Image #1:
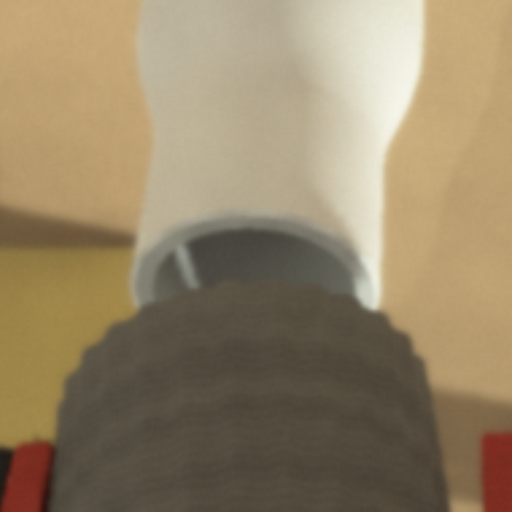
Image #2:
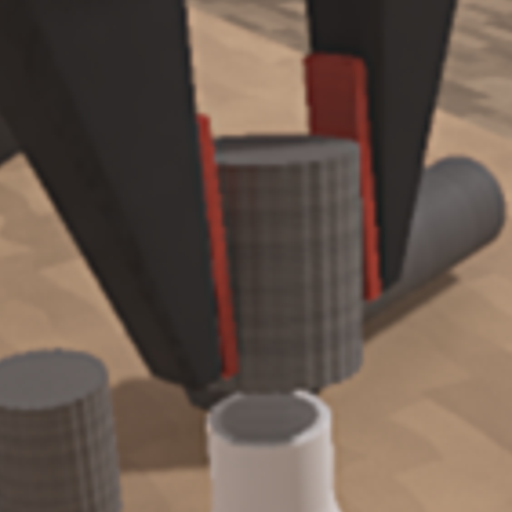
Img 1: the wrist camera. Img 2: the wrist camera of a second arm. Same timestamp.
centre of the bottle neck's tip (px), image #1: (255, 294)
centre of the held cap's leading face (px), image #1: (246, 411)
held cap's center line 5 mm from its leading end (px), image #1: (250, 481)
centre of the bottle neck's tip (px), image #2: (268, 415)
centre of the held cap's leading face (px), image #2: (273, 365)
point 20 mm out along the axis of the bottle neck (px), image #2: (260, 272)
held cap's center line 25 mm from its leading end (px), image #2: (267, 167)
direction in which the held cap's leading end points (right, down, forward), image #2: [0.01, 0.95, 0.31]
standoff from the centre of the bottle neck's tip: 8 mm
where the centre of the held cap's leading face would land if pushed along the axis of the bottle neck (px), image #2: (276, 418)
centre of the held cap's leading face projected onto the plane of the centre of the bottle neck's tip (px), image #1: (257, 307)
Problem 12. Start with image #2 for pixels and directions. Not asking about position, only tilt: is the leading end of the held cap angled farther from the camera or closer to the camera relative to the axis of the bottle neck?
closer
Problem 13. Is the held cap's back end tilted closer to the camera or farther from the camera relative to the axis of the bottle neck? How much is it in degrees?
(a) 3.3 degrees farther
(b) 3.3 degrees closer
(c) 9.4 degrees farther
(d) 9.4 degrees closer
c
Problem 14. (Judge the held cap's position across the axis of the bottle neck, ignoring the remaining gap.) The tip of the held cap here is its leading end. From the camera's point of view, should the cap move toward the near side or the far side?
Toward the far side.
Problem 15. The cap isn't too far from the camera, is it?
No, it isn't.
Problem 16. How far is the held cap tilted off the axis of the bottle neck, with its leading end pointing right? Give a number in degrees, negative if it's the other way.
-1.3
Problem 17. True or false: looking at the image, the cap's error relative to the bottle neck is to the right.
True
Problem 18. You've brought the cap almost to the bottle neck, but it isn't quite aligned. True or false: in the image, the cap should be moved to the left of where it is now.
True
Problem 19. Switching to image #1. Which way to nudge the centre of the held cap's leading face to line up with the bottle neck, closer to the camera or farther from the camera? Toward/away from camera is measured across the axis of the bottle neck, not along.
closer
